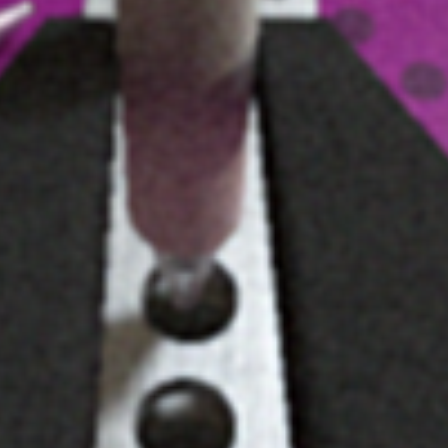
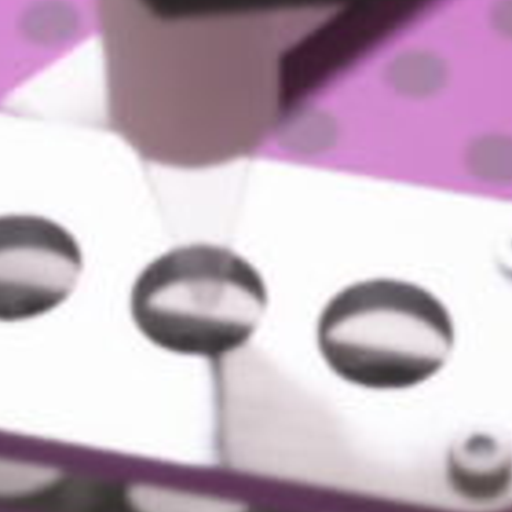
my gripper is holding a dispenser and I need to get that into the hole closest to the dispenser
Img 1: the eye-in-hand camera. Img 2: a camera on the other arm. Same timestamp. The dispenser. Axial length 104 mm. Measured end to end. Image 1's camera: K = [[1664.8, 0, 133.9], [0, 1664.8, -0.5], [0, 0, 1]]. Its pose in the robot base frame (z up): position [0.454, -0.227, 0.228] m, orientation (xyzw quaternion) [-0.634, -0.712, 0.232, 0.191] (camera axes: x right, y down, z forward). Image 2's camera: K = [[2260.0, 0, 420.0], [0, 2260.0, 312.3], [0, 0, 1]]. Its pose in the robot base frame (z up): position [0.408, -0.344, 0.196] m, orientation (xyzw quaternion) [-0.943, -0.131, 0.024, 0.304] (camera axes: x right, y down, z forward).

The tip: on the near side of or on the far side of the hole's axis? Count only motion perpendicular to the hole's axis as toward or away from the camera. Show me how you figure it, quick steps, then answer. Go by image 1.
Image 1: tip at x=184, y=301, hole at x=190, y=298
Image 2: tip at x=207, y=299, hole at x=198, y=299
Let g be the gap along the axis, d the offset away from image 1's camera, and s the offset to the right in image 1
s ≈ -0.7 mm
In image 1 it looks -0.4 mm out along the axis: 0.42 g + 0.91 d = -0.4
In image 2 it looks -0.1 mm out along the axis: 0.59 g + 0.23 d + 0.78 s = -0.1
Solving: g = 1.1 mm, d = -1.0 mm
So: Near side

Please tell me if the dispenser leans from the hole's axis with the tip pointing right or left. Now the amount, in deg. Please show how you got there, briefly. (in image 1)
Tip at x=184, y=301
50 mm back along its center line: x=185, y=91
If it were straight, that would be at x=185, y=91
The difference has a component of 0.0 px right
At about 9.92 px/mm, that's 0.0 / 9.92 = 0.0 mm
Its upper end leans asin(0.0 / 50) = 0° that way
So: 0°
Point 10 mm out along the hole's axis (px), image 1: x=190, y=263
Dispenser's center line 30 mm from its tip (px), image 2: x=190, y=70
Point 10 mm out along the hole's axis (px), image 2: x=192, y=230
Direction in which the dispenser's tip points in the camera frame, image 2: [-0.03, 0.58, 0.81]
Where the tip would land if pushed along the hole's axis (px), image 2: x=207, y=307
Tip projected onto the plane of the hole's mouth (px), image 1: x=184, y=305
